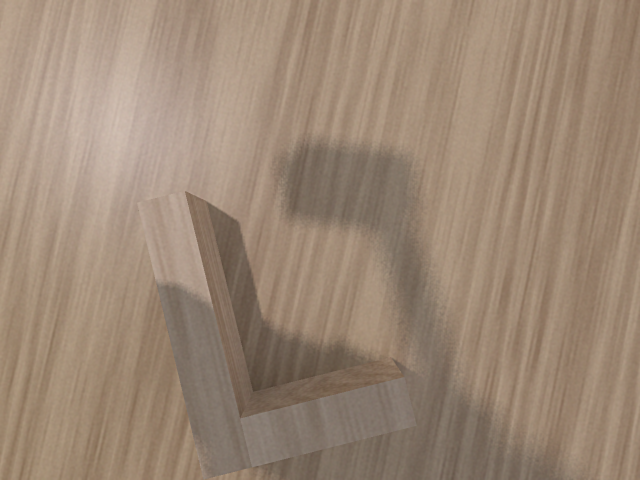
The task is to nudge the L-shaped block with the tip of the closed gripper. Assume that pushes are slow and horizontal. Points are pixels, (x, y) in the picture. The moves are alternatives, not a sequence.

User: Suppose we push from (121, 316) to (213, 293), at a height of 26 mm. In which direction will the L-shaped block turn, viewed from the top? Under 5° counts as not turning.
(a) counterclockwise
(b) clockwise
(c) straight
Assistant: b

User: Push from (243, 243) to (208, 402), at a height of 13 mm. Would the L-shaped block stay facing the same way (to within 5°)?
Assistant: No

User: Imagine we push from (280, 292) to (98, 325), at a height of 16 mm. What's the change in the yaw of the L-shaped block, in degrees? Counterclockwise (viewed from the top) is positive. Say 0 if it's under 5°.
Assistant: 44

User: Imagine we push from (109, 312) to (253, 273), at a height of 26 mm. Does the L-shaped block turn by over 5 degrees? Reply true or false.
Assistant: true

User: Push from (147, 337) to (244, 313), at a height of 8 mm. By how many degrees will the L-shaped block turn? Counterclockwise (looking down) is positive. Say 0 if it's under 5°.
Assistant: -28
